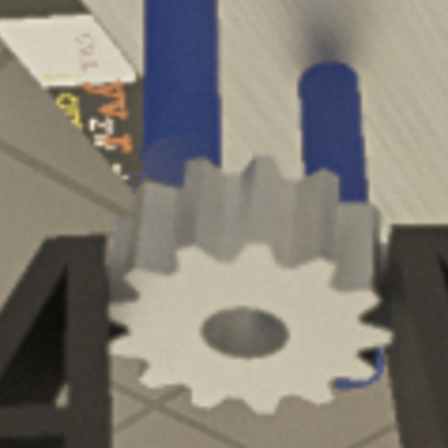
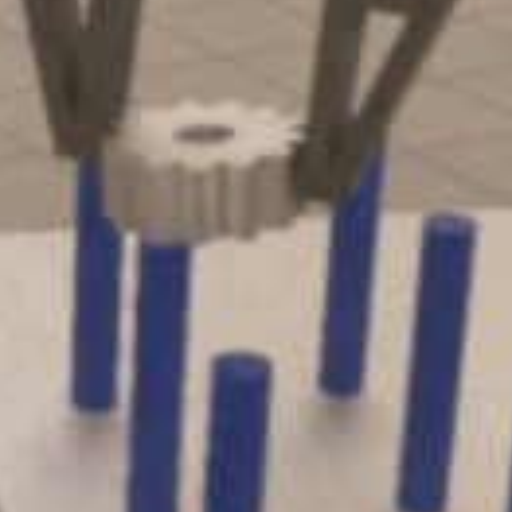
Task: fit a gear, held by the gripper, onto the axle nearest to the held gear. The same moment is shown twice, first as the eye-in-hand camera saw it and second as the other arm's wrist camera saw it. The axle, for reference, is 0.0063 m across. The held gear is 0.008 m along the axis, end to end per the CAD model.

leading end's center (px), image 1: (251, 247)
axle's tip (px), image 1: (182, 161)
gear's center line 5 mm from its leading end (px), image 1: (247, 298)
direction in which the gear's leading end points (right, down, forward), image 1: [0.10, -0.82, 0.56]
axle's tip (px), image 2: (165, 236)
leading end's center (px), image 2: (207, 209)
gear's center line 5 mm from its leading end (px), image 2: (205, 164)
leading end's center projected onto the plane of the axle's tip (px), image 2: (204, 256)
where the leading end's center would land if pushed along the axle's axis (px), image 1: (249, 194)
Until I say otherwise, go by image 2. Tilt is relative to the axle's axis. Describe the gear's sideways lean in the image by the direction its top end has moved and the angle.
Left, 5°
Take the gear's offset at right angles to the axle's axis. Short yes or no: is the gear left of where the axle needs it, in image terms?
No
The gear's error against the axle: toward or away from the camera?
Toward
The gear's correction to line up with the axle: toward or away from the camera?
Away
